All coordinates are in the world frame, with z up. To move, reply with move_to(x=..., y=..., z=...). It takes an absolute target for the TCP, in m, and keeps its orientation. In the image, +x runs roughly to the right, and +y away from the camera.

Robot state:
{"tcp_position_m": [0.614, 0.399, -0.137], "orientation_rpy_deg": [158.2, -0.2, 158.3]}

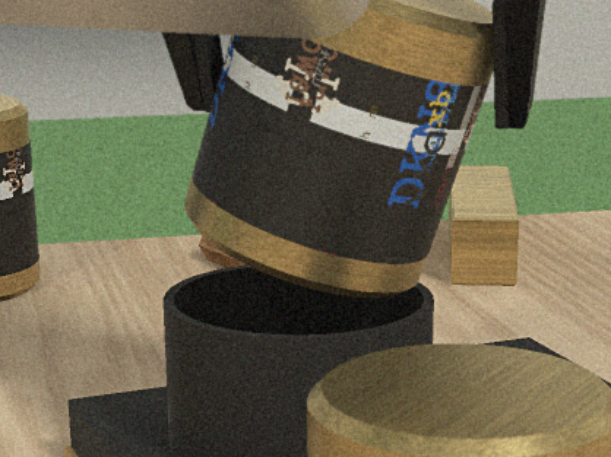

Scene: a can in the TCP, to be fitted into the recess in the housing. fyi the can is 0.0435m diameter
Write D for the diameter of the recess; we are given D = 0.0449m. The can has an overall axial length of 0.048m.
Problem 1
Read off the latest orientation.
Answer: [158.2, -0.2, 158.3]

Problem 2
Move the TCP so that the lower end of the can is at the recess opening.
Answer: move_to(x=0.614, y=0.398, z=-0.145)
